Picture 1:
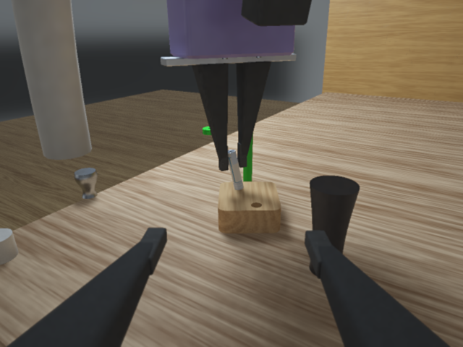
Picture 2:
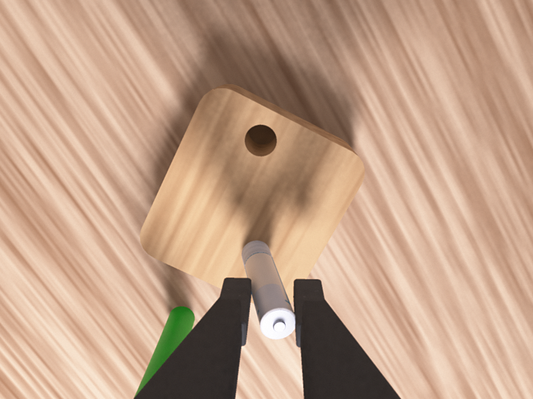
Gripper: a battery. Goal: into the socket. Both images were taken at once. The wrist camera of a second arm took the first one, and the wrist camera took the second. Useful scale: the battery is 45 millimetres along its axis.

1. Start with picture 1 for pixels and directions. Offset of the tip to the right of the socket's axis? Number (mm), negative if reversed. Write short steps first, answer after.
Tip at (239, 188), socket at (256, 205)
Gap along the axis ≈ 1.1 mm
Pushed straight in, it lands at (239, 189)
Its miss has a component of 17.3 px to the left
Scale that way ≈ 0.96 px/mm
Offset = 17.3 / 0.96 = 18.0 mm
So: -18.0

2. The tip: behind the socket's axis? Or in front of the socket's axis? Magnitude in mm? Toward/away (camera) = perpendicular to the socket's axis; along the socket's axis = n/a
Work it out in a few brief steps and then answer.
Tip at (239, 188), socket at (256, 205)
Gap along the axis ≈ 1.1 mm
Pushed straight in, it lands at (239, 189)
Its miss has a component of 15.9 px away from the viewer
Scale that way ≈ 0.43 px/mm
Offset = 15.9 / 0.43 = 37.0 mm
So: Behind, 37.0 mm

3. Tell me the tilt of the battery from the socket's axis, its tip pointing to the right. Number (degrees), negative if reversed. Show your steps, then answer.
Tip at (239, 188)
30 mm back along its center line: (233, 163)
If it were straight, that would be at (238, 162)
The difference has a component of 5.6 px to the left
At about 0.94 px/mm, that's 5.6 / 0.94 = 6.0 mm
Its rear end leans asin(6.0 / 30) = 12° that way, so its tip points to the right
So: 12

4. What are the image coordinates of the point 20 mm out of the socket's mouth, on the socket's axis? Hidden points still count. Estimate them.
(256, 186)

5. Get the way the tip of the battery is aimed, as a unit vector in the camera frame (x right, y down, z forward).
[0.21, 0.90, 0.39]

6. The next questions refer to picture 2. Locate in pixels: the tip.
(255, 253)

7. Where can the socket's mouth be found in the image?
(260, 140)

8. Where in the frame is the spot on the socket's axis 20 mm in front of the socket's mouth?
(259, 151)

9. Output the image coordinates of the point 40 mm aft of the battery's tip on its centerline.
(276, 316)

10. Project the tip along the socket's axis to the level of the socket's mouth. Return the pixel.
(255, 251)

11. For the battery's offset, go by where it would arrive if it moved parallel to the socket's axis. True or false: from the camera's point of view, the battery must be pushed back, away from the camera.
False

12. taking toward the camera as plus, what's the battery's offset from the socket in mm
-41.2 mm
